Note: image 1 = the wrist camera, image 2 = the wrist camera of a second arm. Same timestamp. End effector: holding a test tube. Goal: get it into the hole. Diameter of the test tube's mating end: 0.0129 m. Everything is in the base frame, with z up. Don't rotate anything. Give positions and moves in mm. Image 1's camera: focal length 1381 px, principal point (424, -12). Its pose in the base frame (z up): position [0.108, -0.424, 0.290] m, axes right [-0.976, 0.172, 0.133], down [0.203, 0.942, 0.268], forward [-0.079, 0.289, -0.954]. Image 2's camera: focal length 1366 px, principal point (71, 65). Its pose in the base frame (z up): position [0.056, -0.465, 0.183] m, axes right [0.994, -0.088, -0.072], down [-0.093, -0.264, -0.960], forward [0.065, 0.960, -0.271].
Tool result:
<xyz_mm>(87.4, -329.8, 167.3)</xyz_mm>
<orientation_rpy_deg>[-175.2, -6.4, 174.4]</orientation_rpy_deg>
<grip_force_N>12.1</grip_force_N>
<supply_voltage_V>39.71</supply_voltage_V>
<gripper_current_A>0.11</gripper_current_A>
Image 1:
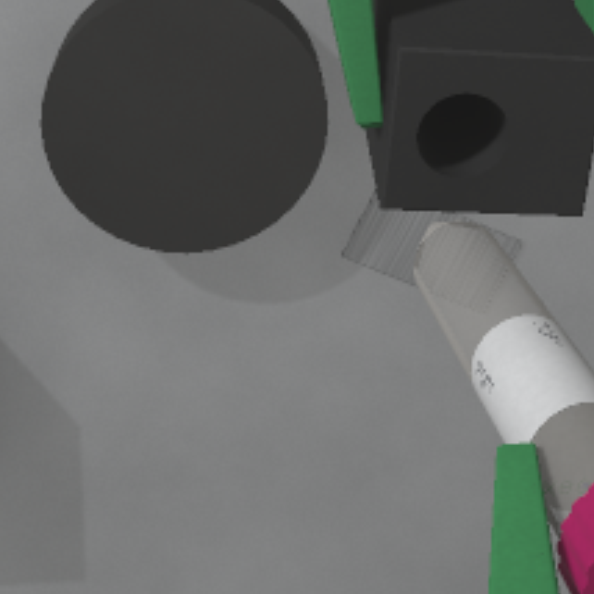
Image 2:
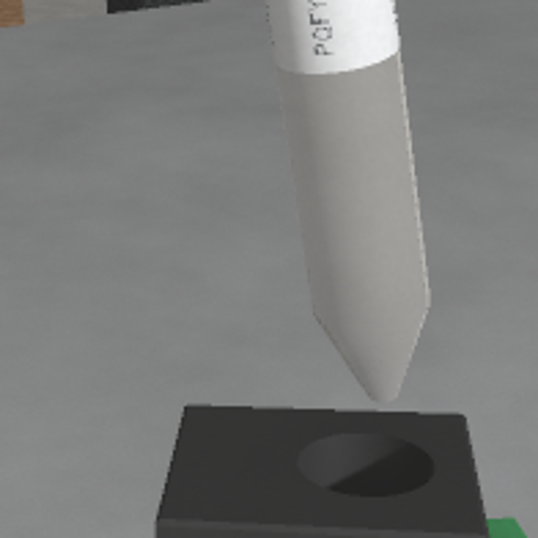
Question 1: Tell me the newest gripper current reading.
0.11 A

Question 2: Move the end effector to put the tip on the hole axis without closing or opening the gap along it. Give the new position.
(81.1, -344.4, 168.7)

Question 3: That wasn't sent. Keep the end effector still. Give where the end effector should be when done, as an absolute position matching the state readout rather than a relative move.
(87.4, -329.8, 167.3)
